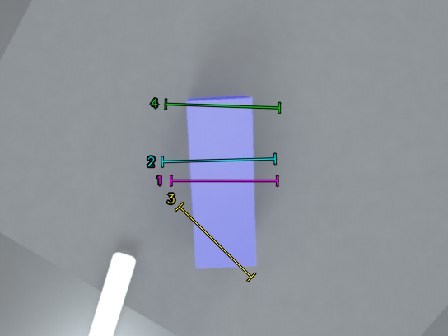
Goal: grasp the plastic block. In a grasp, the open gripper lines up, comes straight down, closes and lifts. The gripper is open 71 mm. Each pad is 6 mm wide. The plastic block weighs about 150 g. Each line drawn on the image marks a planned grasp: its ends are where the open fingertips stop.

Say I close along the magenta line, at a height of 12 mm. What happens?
It's held firmly, and lifts cleanly.
